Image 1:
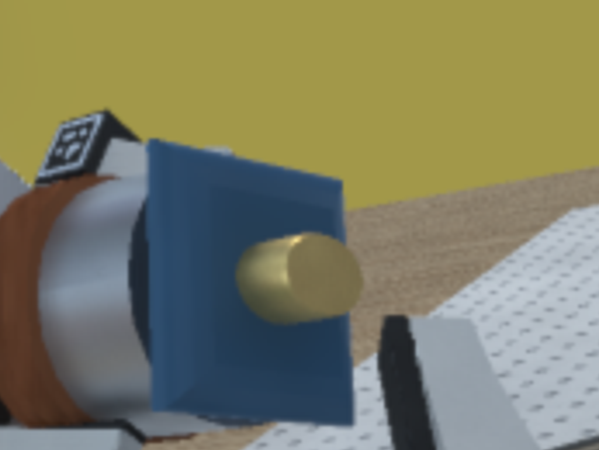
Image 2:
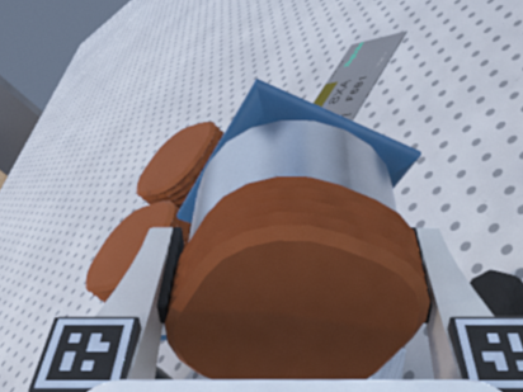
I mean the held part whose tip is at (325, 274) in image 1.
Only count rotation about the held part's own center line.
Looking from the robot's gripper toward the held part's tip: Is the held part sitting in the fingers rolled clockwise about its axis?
yes

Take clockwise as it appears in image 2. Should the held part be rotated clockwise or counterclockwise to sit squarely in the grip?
counterclockwise

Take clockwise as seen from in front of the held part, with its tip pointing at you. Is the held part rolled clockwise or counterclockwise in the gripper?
counterclockwise

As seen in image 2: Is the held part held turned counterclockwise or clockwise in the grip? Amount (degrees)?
clockwise, 28.0°
